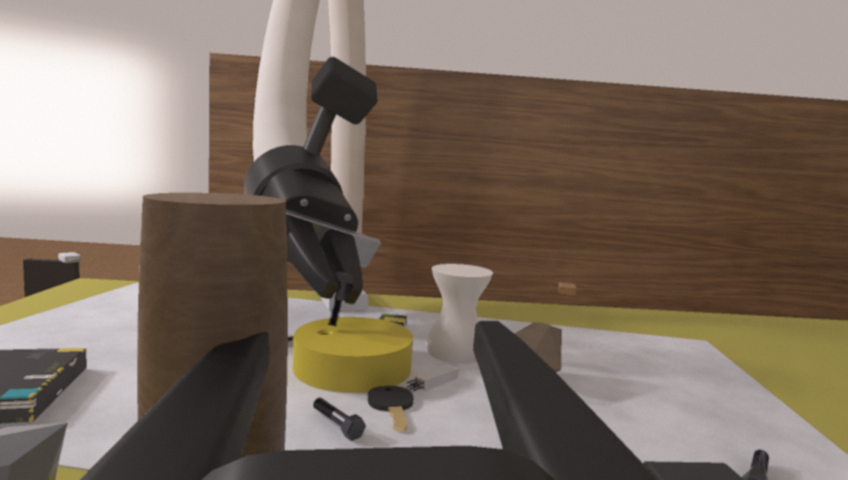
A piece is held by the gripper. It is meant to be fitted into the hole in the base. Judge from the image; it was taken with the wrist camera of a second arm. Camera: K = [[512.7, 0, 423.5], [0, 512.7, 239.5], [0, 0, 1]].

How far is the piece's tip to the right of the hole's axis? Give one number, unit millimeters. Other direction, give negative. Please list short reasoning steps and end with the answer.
Lower end at [332, 325], hole at [324, 332]
Gap along the axis ≈ 3.0 mm
Pushed straight in, it lands at [331, 330]
Its miss has a component of 6.8 px right
Scale that way ≈ 1.72 px/mm
Offset = 6.8 / 1.72 = 4.0 mm
Answer: 4.0
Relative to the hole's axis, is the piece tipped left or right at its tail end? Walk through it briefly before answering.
Lower end at [332, 325]
30 mm back along its center line: [344, 276]
If it were straight, that would be at [334, 276]
The difference has a component of 10.9 px right
At about 1.71 px/mm, that's 10.9 / 1.71 = 6.4 mm
Its tail end leans asin(6.4 / 30) = 12° that way, so its lower end points left
Answer: right
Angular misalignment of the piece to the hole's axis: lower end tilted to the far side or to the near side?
near side
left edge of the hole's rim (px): [319, 332]
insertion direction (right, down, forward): [-0.07, 0.99, 0.14]
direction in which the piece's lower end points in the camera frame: [-0.23, 0.96, -0.13]
